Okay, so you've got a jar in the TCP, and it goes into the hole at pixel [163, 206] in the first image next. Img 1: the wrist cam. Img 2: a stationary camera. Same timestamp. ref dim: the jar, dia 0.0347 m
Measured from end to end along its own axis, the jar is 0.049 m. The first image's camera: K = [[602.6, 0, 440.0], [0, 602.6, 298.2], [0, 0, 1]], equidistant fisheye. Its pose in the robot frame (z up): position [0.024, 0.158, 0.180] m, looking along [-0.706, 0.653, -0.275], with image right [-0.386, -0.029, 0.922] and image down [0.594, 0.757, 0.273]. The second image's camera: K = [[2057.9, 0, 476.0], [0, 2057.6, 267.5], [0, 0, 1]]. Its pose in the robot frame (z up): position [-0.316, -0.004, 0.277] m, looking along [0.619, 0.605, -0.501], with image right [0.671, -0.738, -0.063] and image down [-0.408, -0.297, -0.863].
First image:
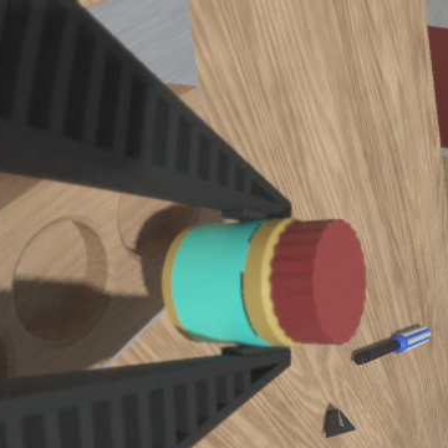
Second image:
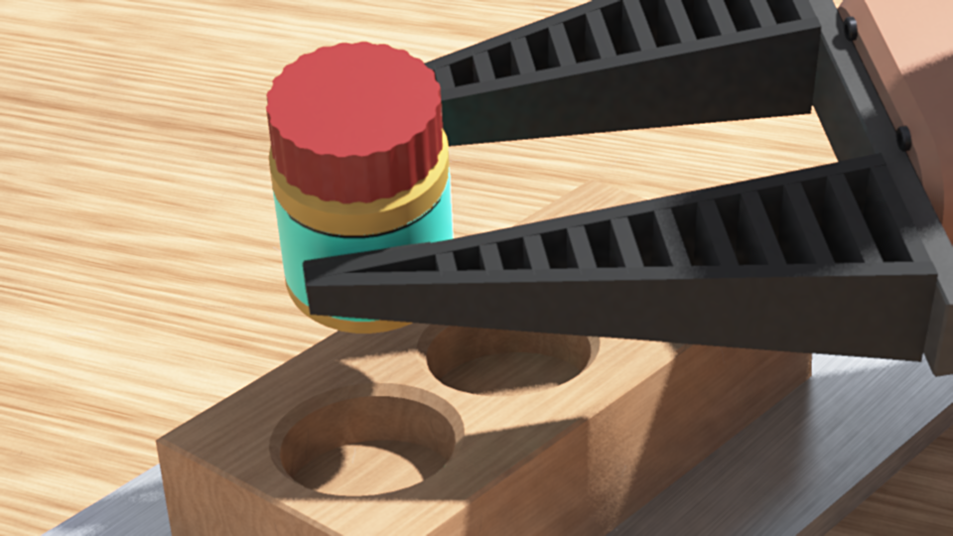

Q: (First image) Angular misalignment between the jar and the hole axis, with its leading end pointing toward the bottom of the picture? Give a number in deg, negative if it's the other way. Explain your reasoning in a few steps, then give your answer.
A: Leading end at (195, 283)
30 mm back along its center line: (280, 282)
If it were straight, that would be at (275, 312)
The difference has a component of 29.8 px toward the top of the picture
At about 3.65 px/mm, that's 29.8 / 3.65 = 8.2 mm
Its tail end leans asin(8.2 / 30) = 16° that way, so its leading end points toward the bottom of the picture
Final answer: 16
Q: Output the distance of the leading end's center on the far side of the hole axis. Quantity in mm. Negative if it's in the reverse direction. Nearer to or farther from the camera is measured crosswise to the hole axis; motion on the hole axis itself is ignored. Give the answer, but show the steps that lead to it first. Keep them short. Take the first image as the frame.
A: The first image: leading end at (195, 283), hole at (163, 206)
The second image: leading end at (370, 277), hole at (366, 437)
Let g be the gap along the axis, d the offset away from the first image's camera, and s the offset downward in the first image
s ≈ 19.8 mm
In the first image it looks 15.7 mm out along the axis: 0.72 g + 0.69 d - 0.05 s = 15.7
In the second image it looks 4.2 mm across the axis (right is positive): -1.0 d + 0.07 s = 4.2
Solving: g = 25.9 mm, d = -2.8 mm
Final answer: -2.8
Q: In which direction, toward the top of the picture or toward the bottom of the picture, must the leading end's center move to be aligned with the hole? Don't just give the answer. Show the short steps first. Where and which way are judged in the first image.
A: Leading end at (195, 283), hole at (163, 206)
Gap along the axis ≈ 25.8 mm
Pushed straight in, it lands at (138, 262)
Its miss has a component of 61.6 px toward the bottom of the picture
Scale that way ≈ 3.11 px/mm
Offset = 61.6 / 3.11 = 19.8 mm
Final answer: Up
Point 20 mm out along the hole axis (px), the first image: (207, 218)
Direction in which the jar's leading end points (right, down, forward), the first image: [-0.96, 0.00, 0.27]
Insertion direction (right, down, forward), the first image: [-0.92, -0.27, 0.27]
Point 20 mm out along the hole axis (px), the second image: (357, 354)
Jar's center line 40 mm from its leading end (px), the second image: (356, 132)
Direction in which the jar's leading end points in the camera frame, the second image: [0.03, 0.70, 0.72]
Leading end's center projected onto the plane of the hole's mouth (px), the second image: (381, 382)
